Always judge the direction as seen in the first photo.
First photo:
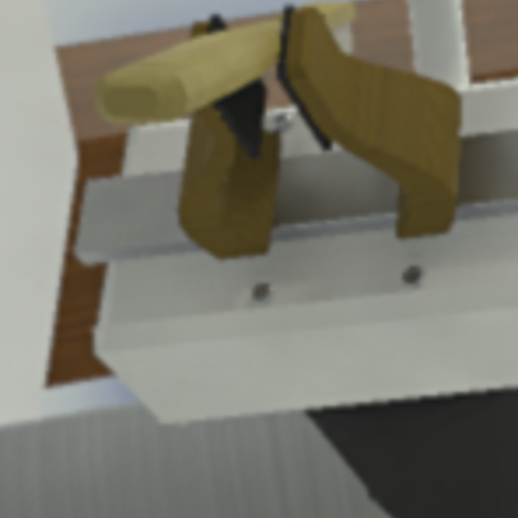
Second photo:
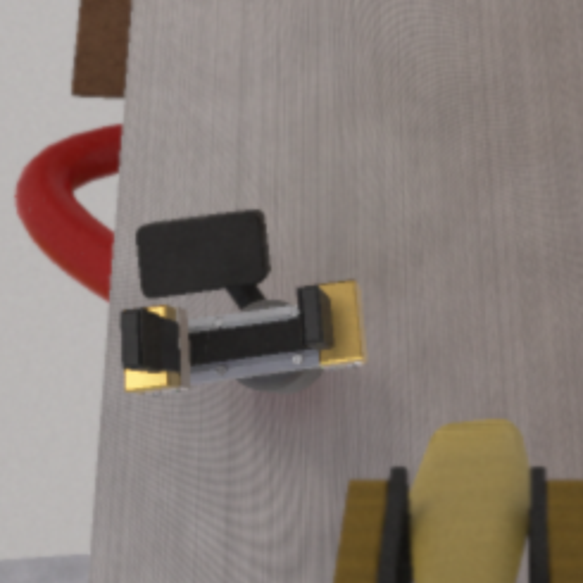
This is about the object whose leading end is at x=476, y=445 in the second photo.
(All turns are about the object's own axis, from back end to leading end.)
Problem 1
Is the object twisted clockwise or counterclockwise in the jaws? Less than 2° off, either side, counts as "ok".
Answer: Clockwise
